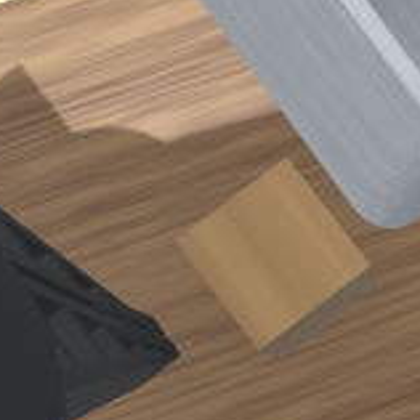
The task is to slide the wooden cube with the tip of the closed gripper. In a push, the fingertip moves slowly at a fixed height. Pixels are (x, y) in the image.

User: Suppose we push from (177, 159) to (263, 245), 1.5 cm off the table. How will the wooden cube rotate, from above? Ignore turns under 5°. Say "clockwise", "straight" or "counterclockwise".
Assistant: straight
